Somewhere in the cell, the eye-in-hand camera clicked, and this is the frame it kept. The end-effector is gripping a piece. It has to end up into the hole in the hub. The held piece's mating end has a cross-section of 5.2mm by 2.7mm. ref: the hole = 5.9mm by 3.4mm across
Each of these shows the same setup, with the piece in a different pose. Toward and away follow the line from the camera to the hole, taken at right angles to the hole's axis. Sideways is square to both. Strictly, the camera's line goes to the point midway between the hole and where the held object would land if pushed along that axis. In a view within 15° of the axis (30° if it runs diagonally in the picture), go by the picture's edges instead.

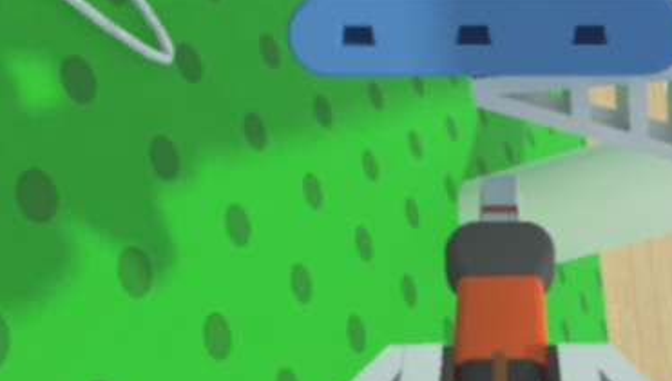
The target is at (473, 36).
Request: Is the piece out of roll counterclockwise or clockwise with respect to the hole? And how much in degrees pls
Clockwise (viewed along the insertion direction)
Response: 0°

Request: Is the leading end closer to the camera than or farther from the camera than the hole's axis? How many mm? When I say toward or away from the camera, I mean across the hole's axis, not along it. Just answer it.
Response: 7.7 mm farther

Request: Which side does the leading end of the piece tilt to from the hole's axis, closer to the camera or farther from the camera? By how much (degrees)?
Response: 1° closer

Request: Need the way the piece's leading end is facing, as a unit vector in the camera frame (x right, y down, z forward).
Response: [0.00, -0.26, 0.97]

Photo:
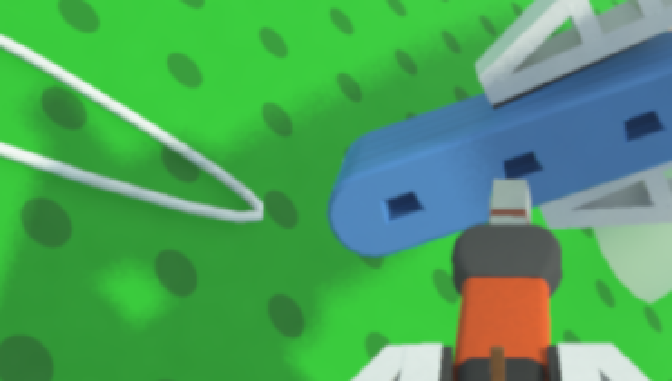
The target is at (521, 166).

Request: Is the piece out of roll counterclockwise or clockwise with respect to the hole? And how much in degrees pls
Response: 19° clockwise

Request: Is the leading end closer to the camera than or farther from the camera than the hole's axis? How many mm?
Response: 6.6 mm closer

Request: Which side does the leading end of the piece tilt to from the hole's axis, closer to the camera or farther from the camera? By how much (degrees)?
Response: 0°

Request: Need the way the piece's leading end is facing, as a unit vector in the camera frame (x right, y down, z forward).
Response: [0.02, -0.24, 0.97]

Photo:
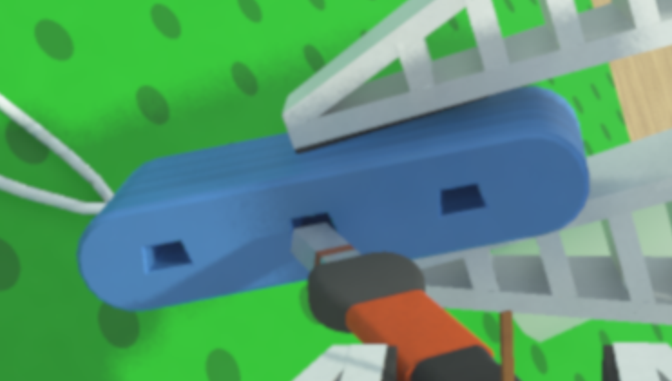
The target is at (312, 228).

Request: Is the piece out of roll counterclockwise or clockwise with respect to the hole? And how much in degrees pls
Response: 11° clockwise

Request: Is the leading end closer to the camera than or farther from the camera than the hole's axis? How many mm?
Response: 0.0 mm

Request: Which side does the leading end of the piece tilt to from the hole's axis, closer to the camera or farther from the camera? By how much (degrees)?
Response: 17° farther

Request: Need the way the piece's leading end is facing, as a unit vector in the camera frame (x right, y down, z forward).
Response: [-0.48, -0.11, 0.87]

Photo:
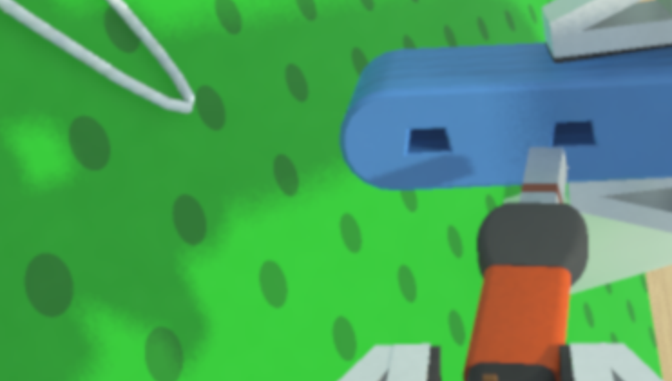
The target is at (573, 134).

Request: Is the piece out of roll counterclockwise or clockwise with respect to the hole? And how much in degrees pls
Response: 0°

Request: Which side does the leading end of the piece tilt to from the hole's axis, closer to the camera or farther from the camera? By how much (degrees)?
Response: 5° closer

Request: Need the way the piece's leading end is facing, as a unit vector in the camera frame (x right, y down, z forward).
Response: [0.12, -0.36, 0.93]

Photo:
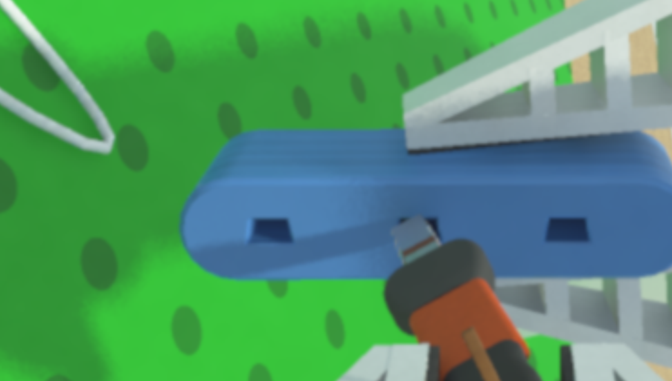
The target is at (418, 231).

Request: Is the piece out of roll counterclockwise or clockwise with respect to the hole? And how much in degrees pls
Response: 23° counterclockwise

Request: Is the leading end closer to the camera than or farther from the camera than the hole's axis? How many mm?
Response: 0.4 mm closer

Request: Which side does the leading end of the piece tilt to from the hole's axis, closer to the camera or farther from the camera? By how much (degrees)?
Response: 10° farther

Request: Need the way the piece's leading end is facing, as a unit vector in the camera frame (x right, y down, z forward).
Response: [-0.26, -0.11, 0.96]

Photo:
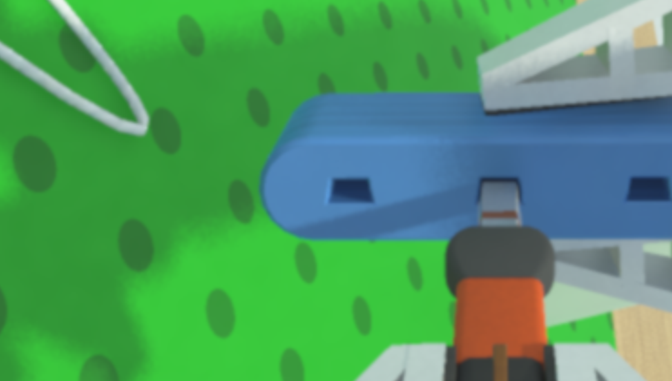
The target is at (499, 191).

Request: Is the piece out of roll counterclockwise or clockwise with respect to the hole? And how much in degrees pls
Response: 0°

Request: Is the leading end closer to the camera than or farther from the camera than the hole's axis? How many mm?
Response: 0.0 mm

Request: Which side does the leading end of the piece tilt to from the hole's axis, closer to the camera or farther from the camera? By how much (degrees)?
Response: 0°

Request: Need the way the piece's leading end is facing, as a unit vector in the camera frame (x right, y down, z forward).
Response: [-0.01, -0.23, 0.97]

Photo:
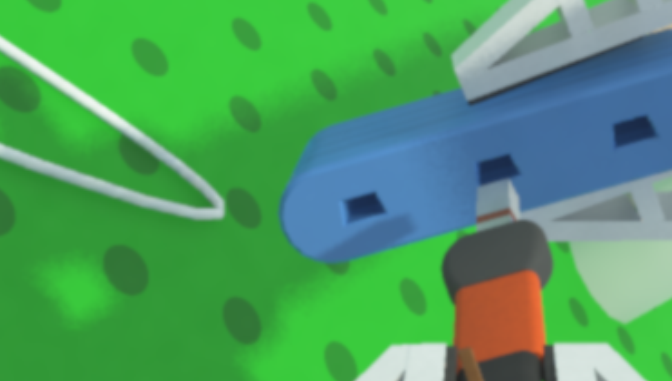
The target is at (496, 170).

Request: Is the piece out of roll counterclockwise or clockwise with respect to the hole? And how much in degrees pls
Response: 0°

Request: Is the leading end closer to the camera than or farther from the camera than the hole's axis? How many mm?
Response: 0.3 mm closer

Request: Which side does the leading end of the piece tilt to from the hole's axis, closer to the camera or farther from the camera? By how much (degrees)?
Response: 0°

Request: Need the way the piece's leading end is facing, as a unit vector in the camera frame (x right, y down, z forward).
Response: [-0.02, -0.23, 0.97]

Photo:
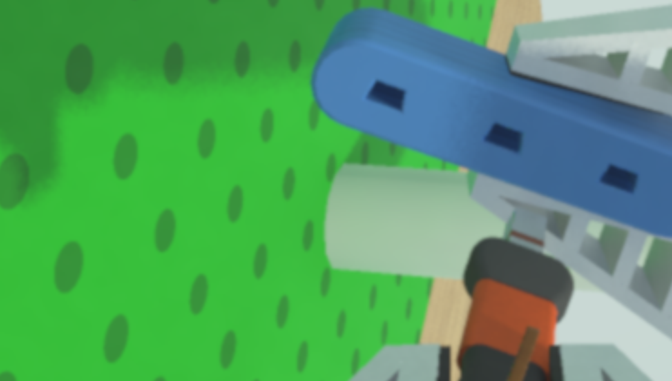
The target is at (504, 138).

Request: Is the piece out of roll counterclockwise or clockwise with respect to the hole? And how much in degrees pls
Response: 2° counterclockwise

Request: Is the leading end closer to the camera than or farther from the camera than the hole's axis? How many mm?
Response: 0.5 mm farther

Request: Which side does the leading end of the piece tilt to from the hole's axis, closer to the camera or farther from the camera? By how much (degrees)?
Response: 8° farther

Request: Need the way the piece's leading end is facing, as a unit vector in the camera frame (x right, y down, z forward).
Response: [0.08, -0.13, 0.99]
